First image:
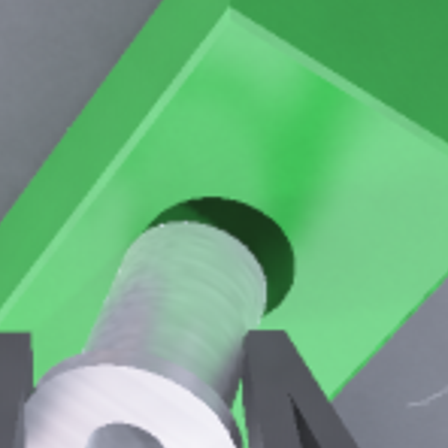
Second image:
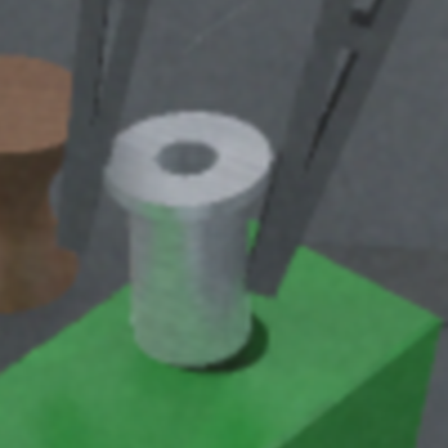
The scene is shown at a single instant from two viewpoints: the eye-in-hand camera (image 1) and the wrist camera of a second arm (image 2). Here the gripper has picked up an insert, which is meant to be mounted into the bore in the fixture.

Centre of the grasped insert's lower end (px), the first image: (193, 284)
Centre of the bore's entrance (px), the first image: (215, 263)
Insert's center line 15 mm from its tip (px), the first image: (152, 390)
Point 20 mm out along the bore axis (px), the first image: (191, 411)
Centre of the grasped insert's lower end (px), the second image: (191, 329)
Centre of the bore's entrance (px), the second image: (207, 335)
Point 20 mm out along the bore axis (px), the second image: (225, 191)
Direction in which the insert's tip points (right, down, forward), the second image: [0.14, 0.73, 0.67]
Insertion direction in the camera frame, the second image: [0.03, 0.72, 0.70]
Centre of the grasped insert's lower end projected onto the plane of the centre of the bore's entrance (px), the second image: (190, 340)
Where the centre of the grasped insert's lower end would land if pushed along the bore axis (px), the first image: (195, 273)

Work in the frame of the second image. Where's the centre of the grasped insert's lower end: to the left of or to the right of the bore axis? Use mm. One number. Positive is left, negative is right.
1.8

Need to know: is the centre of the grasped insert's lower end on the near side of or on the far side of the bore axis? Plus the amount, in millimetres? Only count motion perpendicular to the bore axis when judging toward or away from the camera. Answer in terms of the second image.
1.2 mm to the near side

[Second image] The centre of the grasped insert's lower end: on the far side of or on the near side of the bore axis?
Near side

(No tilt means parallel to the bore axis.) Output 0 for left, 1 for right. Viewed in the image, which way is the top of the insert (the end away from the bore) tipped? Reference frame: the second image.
0

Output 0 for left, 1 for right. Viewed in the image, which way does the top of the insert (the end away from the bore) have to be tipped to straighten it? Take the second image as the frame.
1
